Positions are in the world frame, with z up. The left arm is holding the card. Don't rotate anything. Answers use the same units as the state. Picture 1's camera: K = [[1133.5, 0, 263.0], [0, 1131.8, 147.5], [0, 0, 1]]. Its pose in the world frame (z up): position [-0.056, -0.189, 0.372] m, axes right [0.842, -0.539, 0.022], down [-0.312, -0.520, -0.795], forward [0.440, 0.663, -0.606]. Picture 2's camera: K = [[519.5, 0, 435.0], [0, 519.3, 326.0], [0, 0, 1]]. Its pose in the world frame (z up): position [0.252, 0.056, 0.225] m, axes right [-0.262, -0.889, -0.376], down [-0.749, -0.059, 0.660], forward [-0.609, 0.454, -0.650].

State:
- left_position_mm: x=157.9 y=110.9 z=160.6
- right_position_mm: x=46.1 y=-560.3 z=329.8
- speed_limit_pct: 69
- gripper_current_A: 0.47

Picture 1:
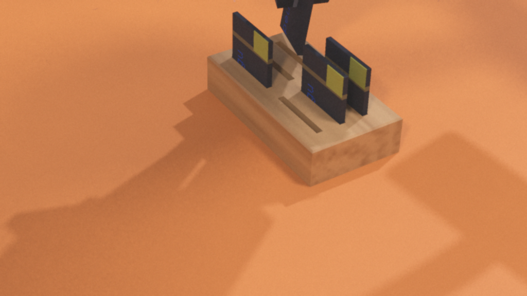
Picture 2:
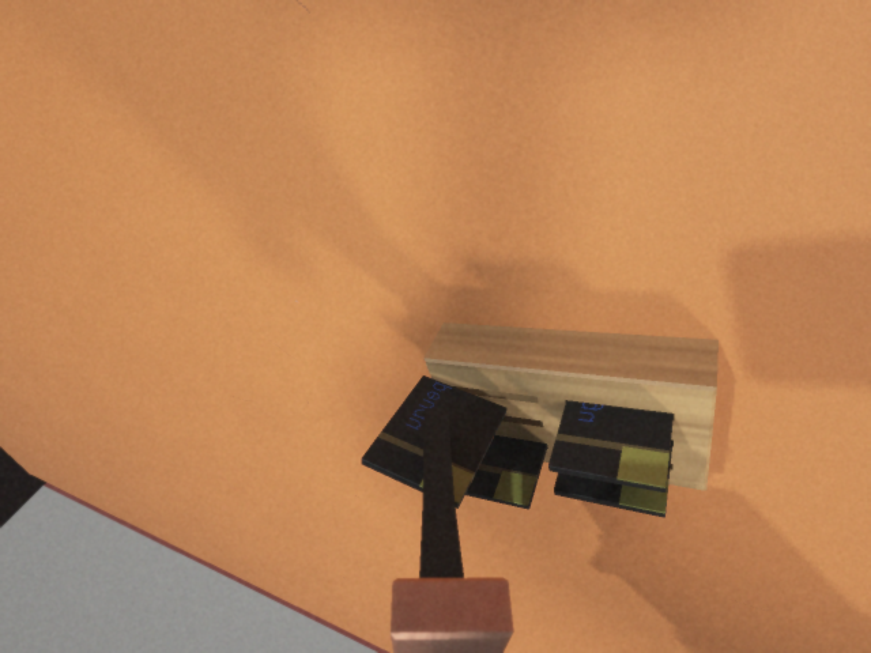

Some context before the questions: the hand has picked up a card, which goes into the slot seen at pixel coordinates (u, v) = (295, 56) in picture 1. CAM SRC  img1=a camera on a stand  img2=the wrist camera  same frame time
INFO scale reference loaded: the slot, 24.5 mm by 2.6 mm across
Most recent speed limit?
69%

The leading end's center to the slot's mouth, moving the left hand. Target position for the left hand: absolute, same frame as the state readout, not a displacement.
x=155.6 y=104.3 z=157.8

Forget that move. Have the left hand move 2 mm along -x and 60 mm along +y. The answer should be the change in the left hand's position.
x=-2.0 y=60.0 z=0.0
